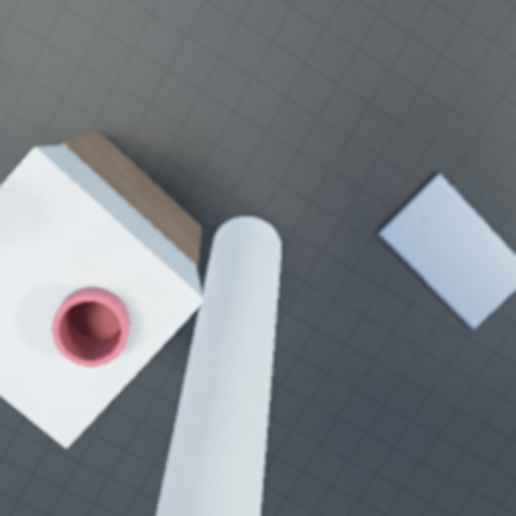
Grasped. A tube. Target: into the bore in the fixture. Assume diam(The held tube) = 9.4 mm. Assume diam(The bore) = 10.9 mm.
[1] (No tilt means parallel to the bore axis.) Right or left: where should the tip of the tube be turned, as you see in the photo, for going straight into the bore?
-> left
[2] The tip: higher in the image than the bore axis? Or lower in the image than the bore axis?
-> Higher
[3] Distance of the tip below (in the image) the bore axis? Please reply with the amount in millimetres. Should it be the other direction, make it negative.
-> -18
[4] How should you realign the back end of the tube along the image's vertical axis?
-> Tilt it up
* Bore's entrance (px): (90, 331)
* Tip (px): (247, 247)
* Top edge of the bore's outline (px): (88, 300)
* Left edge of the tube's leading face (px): (213, 245)
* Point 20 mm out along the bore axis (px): (79, 358)
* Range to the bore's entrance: 15.9 cm
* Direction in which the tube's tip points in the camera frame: [0.04, -0.59, 0.81]
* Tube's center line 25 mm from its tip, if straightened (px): (266, 273)
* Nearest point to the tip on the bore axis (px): (73, 374)
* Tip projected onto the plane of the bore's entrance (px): (232, 227)
